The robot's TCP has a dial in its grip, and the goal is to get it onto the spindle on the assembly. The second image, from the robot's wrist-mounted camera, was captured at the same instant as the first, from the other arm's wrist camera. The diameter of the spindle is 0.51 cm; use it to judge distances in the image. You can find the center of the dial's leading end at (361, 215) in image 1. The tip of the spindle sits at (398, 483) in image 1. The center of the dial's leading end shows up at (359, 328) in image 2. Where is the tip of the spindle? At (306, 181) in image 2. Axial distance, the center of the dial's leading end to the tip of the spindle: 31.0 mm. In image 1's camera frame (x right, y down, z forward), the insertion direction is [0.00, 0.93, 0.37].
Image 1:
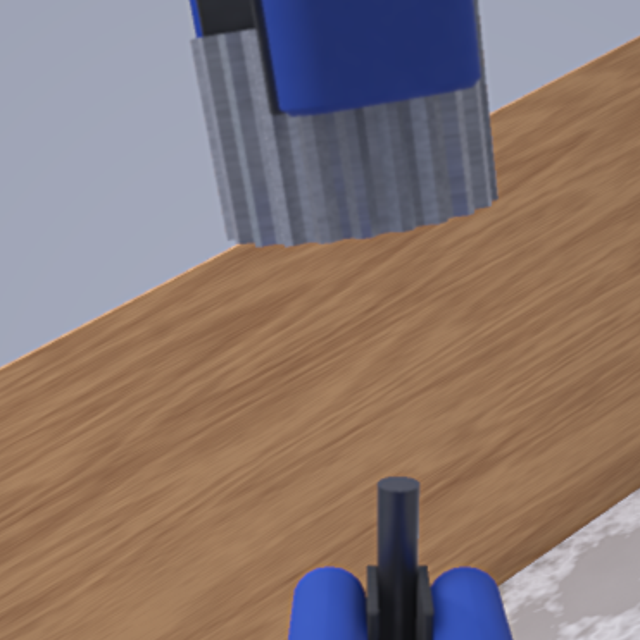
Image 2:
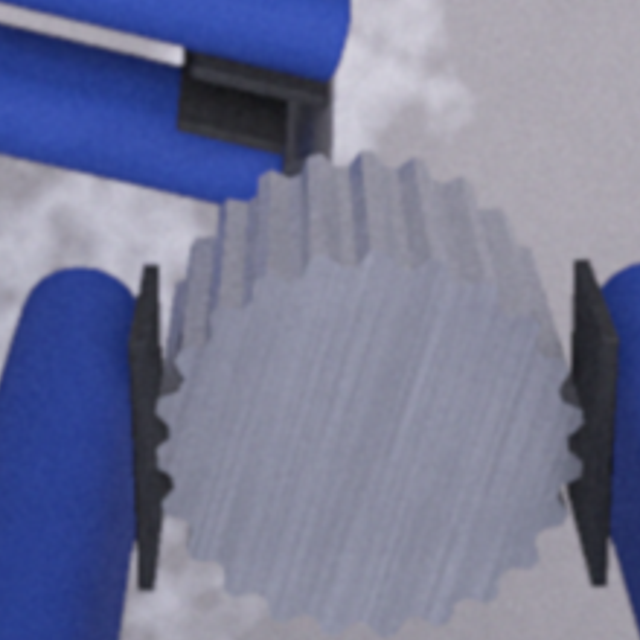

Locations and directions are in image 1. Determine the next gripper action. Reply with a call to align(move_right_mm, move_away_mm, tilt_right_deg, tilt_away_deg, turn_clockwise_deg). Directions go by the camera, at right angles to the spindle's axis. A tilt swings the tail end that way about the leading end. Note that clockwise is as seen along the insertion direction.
align(4.5, -4.0, 8, 1, 0)
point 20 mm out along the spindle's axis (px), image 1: (400, 319)
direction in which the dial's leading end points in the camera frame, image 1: [0.14, 0.92, 0.37]
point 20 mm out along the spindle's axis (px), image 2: (300, 290)
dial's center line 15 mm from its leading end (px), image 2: (365, 412)
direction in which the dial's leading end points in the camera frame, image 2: [-0.01, -0.32, 0.95]
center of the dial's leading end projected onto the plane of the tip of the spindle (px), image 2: (360, 152)
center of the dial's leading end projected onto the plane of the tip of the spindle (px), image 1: (361, 471)
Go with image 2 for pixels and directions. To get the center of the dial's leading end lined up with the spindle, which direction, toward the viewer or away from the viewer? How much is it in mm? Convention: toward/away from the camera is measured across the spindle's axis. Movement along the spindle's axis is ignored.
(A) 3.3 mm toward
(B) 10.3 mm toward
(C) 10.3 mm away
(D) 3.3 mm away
D
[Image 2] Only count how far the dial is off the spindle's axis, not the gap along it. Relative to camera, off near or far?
Near
